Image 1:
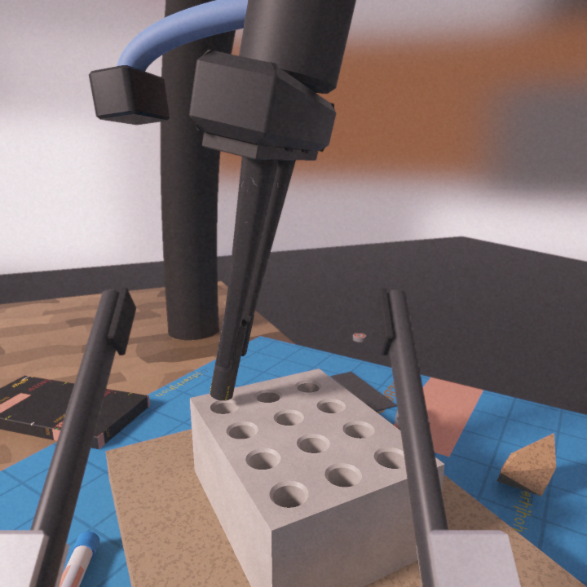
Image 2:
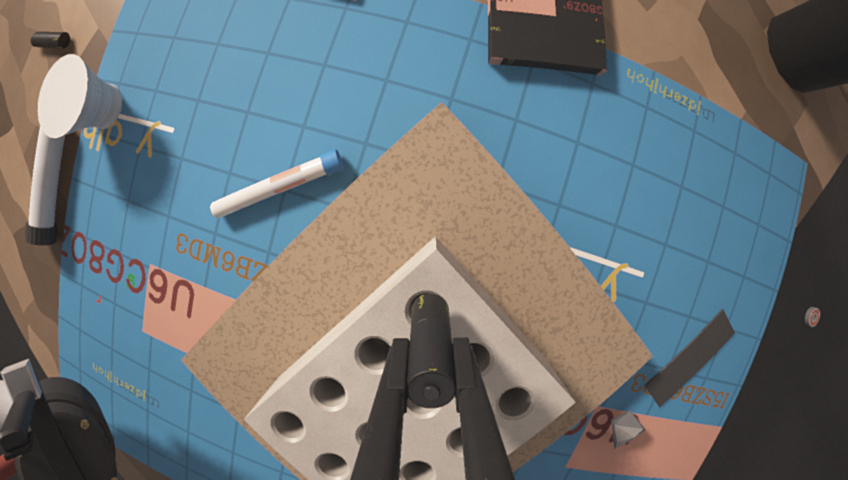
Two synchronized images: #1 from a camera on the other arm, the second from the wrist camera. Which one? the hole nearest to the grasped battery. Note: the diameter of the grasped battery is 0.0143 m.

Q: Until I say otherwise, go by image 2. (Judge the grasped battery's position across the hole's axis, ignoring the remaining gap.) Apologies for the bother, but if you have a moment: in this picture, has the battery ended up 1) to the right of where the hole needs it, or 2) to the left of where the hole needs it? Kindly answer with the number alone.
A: 1
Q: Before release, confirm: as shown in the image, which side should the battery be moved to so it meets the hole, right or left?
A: Left
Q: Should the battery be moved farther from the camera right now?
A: Yes
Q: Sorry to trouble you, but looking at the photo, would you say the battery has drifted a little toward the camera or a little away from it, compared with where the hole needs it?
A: toward
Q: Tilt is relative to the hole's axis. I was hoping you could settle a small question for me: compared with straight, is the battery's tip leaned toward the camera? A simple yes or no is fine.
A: Yes
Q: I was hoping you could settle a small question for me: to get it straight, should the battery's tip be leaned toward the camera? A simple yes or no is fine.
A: No
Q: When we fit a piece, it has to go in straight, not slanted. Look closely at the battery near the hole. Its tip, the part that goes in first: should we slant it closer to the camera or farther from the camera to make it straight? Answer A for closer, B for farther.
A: B
